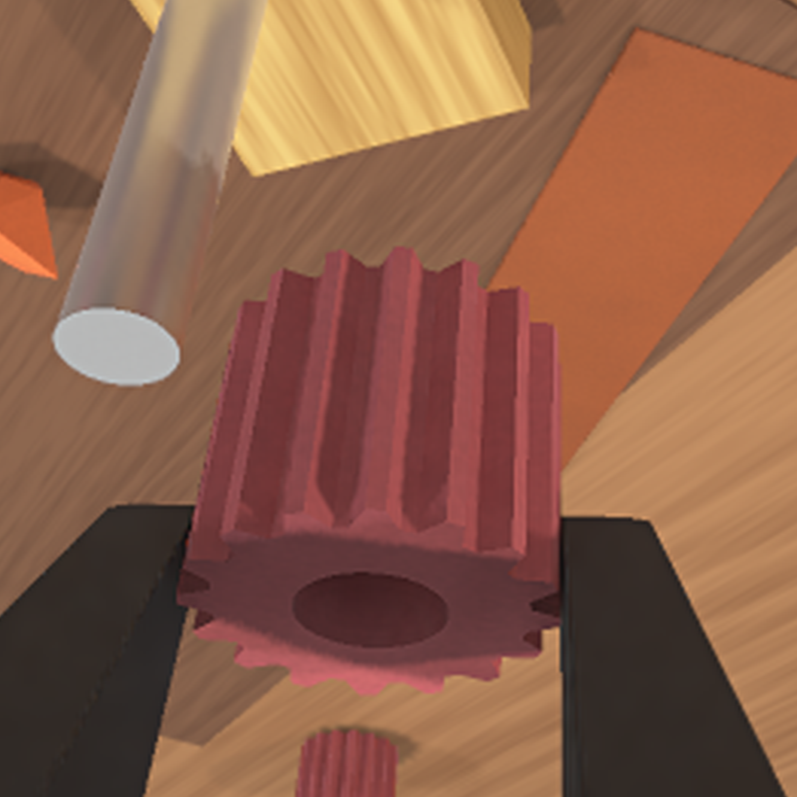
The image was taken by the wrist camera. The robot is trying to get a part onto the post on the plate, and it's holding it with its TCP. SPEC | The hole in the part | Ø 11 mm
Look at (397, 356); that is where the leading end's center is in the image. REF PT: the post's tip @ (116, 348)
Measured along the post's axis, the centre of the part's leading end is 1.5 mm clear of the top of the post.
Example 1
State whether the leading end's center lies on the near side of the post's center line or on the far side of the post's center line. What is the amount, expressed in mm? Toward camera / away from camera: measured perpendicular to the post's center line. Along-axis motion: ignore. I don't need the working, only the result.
7.2 mm to the near side
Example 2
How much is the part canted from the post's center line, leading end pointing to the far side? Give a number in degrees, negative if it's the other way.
0
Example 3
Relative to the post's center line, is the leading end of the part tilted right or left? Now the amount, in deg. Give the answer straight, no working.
0°
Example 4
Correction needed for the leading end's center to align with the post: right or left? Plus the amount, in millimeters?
22.5 mm left
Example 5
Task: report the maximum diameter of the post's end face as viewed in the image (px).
128
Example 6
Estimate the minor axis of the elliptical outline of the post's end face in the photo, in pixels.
73
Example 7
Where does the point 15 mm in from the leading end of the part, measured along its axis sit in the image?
(380, 518)
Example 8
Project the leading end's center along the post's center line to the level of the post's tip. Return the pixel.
(398, 341)
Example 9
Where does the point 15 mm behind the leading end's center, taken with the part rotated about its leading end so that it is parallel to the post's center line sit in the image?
(380, 518)
